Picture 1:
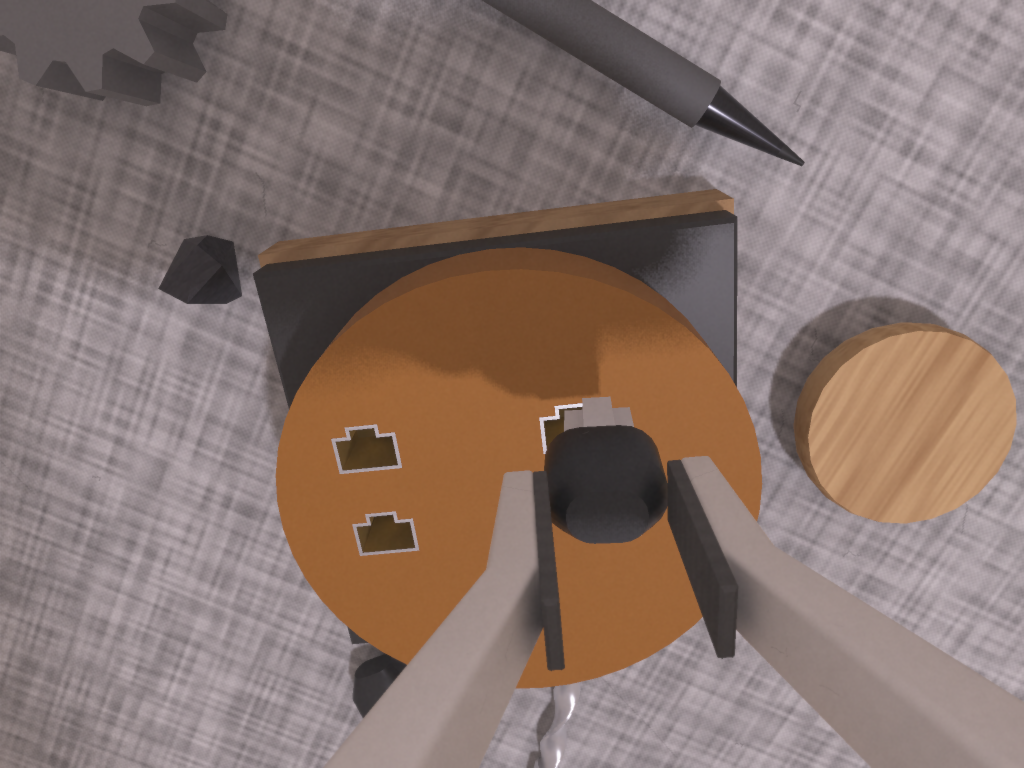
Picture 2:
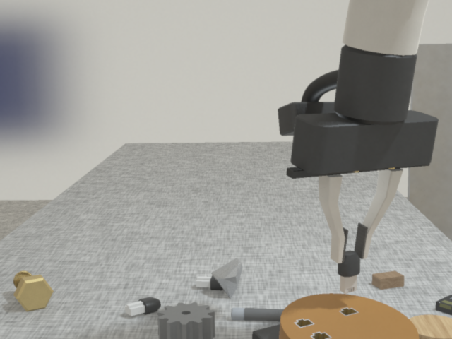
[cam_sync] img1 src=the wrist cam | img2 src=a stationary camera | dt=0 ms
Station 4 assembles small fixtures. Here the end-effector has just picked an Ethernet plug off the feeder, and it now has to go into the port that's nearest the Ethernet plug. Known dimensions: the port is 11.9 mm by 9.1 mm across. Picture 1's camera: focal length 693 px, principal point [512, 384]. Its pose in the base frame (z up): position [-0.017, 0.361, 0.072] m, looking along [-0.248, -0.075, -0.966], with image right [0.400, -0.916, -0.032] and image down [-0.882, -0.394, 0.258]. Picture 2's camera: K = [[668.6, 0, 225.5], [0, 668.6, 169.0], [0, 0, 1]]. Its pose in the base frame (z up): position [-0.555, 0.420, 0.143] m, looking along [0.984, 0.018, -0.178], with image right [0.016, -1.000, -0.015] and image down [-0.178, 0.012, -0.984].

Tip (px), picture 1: [597, 425]
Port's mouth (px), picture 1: [574, 432]
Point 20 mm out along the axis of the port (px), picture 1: [581, 483]
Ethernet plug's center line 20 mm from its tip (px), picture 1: [602, 476]
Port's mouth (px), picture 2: [348, 311]
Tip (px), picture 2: [348, 290]
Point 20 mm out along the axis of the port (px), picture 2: [351, 288]
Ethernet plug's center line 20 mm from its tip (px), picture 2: [348, 267]
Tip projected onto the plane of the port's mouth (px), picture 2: [346, 306]
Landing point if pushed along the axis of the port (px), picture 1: [590, 394]

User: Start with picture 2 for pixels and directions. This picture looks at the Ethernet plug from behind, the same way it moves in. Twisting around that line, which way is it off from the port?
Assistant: Clockwise.

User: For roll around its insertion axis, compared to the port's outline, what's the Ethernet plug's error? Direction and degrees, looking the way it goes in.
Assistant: Clockwise 2°

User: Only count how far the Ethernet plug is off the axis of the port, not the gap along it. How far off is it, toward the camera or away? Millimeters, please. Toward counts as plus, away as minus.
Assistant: -9 mm

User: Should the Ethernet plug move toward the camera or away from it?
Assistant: toward

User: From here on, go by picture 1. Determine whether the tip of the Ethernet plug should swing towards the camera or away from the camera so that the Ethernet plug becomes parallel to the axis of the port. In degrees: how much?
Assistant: Towards, 4°

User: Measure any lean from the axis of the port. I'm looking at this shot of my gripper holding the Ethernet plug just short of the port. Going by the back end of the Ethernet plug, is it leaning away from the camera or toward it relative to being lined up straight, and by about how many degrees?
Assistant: Toward the camera, 4°
